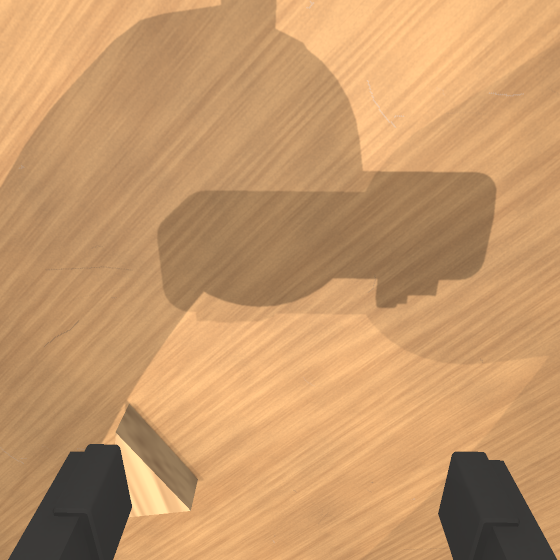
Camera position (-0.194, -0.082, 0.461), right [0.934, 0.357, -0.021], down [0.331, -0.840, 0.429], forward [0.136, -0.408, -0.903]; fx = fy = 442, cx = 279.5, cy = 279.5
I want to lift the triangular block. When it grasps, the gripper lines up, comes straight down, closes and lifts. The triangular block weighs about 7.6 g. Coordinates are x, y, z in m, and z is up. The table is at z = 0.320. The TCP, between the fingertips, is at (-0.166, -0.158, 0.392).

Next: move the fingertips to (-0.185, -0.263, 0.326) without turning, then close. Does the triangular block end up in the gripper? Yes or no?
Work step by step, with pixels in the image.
Open fingertips: (83, 496) and (239, 500)
Their height above the table: 0.006 m
Way in: clear.
The fingers overlap it by 0.010 m from their tips.
Width at the pads: 0.032 m
Once gripped, the pads press on it head-on.
Weight: about 7.6 g
Center of mass: (146, 473), 0.014 m horizontally from the middle of where it's gripped
The pads can hold that.
Answer: Yes

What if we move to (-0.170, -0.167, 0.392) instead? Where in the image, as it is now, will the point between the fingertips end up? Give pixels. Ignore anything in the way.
(253, 500)
